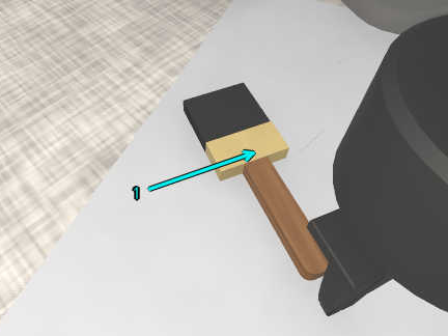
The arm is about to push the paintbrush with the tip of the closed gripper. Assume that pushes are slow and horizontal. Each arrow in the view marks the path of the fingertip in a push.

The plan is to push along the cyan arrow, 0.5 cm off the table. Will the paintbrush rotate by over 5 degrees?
No.
